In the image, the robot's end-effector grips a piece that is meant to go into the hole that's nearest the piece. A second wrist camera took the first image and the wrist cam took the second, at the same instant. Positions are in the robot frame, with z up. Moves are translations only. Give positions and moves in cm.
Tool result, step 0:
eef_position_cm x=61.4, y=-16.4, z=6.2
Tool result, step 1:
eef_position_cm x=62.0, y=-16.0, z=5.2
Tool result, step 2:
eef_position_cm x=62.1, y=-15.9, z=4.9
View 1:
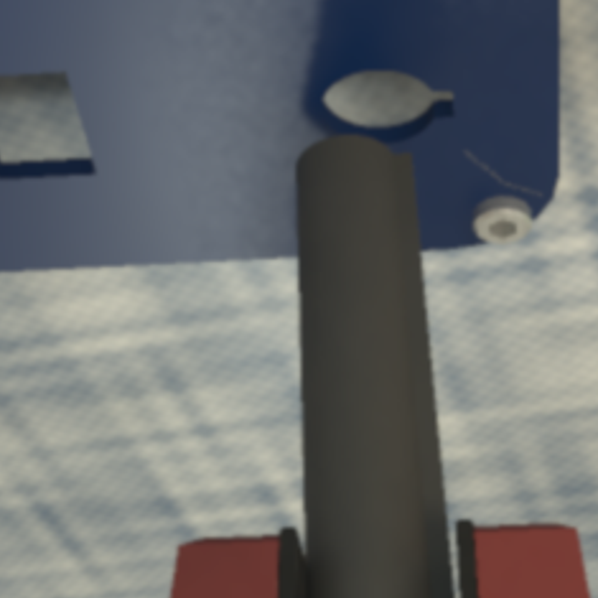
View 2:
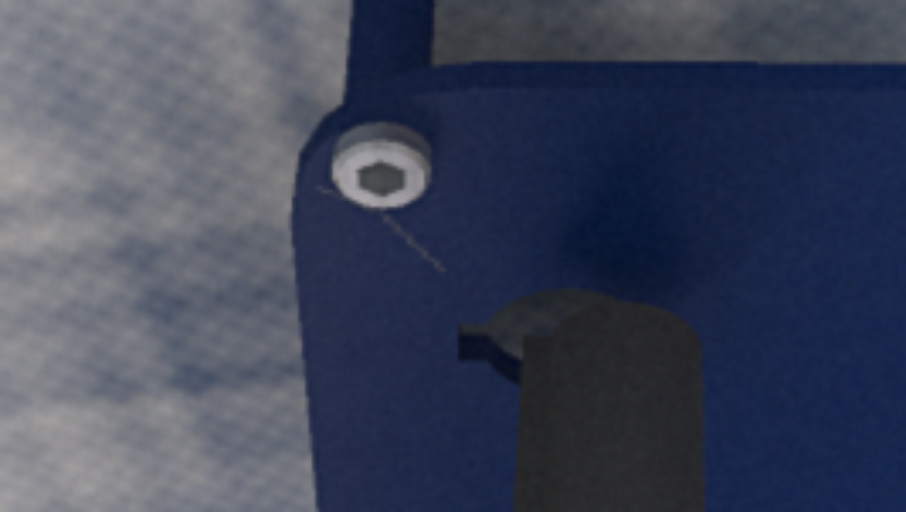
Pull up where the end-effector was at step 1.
x=62.0, y=-16.0, z=5.2
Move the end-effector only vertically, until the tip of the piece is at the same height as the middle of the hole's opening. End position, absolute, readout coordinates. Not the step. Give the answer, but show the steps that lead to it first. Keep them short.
Now at x=62.1, y=-15.9, z=4.9
Move by x=0.0, y=0.0, z=-0.3
x: 62.1 + 0.0 = 62.1
y: -15.9 + 0.0 = -15.9
z: 4.9 - 0.3 = 4.6
Answer: x=62.1, y=-15.9, z=4.6
